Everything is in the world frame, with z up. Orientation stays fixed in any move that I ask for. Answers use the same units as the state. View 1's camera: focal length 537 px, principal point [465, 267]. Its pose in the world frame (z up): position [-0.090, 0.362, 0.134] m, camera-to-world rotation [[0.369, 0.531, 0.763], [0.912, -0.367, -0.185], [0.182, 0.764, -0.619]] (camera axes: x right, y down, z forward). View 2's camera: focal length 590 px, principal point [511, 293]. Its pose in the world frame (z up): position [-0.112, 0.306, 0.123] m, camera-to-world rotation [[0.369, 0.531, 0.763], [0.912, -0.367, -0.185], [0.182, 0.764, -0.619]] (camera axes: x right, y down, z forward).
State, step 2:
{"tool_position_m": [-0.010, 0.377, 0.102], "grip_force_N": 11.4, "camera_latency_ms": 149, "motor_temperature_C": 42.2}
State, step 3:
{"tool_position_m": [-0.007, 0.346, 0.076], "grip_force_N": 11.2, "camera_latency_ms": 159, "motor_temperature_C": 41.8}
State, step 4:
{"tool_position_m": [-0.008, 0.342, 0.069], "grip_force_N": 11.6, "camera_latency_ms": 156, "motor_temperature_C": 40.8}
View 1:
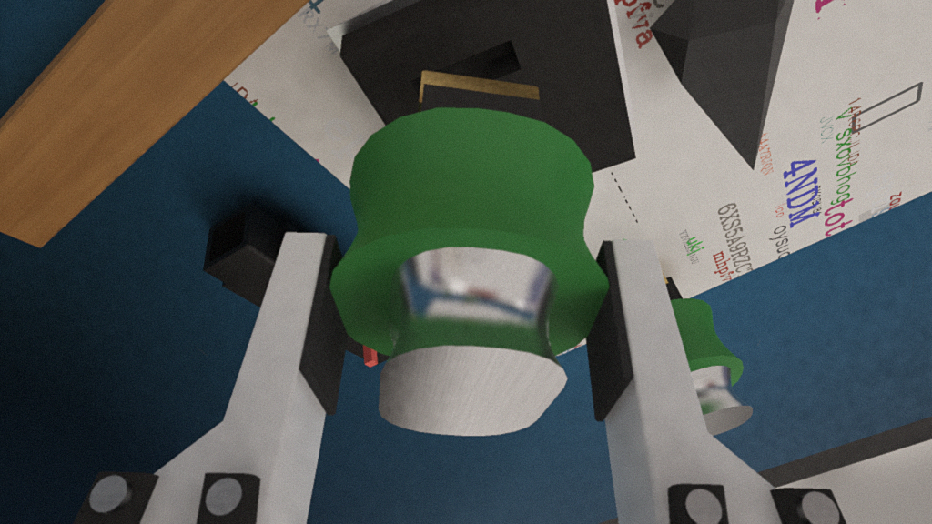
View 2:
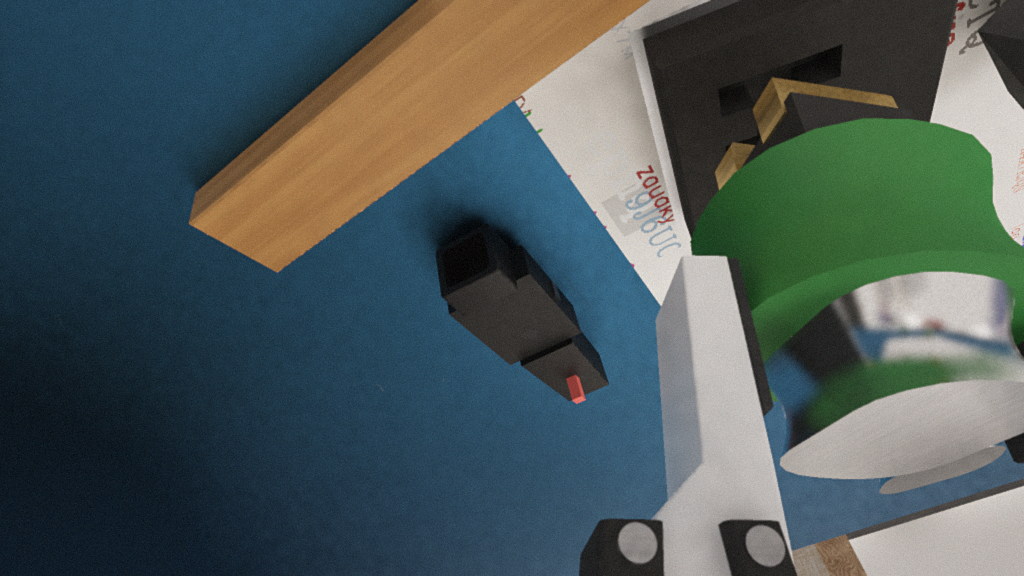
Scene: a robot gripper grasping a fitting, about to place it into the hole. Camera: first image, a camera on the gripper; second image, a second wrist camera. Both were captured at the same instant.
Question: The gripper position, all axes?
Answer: [-0.008, 0.342, 0.069]
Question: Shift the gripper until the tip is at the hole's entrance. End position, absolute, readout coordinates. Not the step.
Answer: [-0.003, 0.345, 0.056]
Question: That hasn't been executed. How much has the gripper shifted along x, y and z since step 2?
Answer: [0.002, -0.035, -0.033]
